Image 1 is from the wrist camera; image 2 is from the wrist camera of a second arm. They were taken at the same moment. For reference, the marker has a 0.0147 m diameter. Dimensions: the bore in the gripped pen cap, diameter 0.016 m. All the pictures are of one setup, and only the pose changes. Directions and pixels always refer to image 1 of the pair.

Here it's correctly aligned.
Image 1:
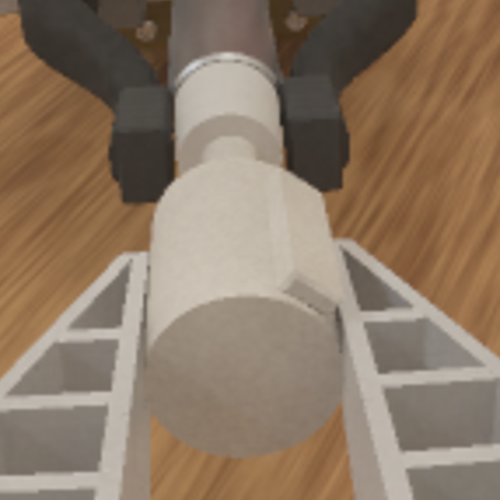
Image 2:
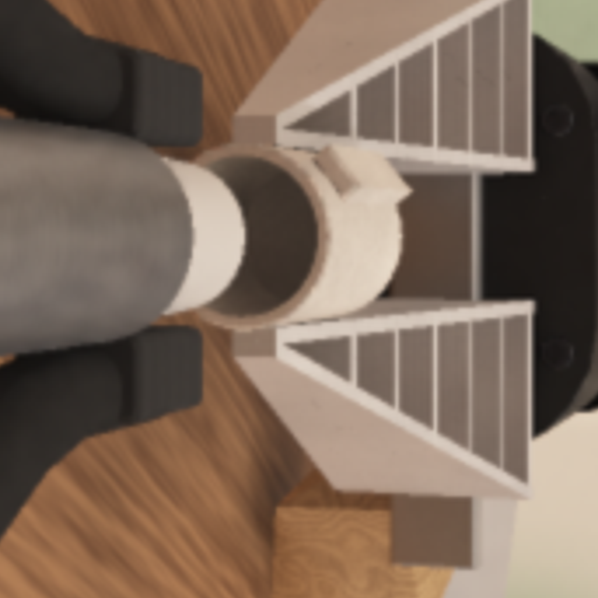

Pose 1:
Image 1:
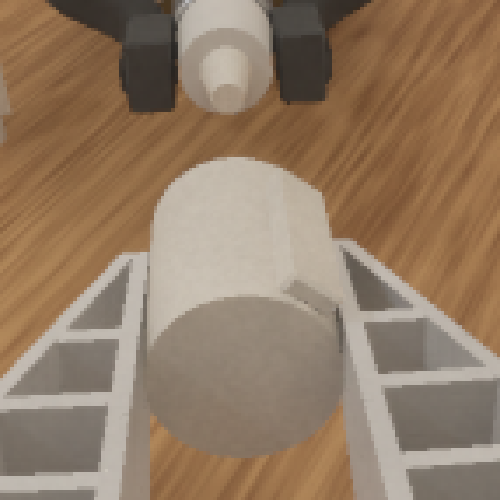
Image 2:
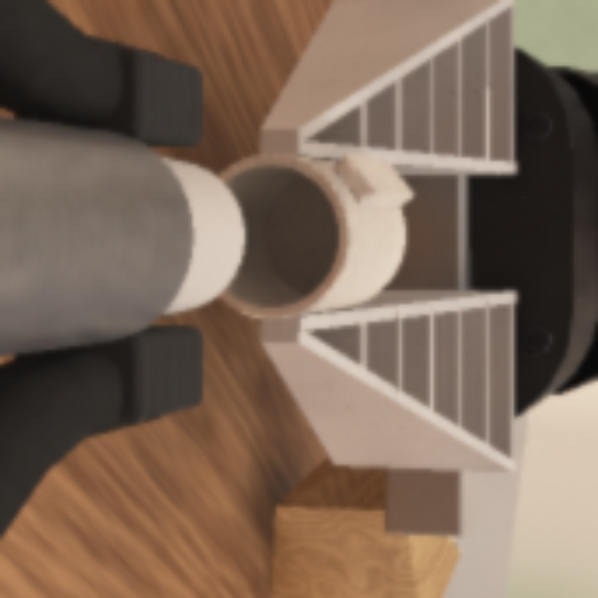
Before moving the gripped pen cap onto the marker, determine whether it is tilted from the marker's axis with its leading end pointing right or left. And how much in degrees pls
0 deg

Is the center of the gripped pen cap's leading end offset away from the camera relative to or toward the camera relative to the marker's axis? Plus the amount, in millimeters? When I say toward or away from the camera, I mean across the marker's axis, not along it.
Away, 4.5 mm

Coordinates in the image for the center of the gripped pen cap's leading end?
[234, 231]

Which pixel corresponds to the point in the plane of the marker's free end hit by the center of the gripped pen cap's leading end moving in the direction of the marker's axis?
[229, 129]
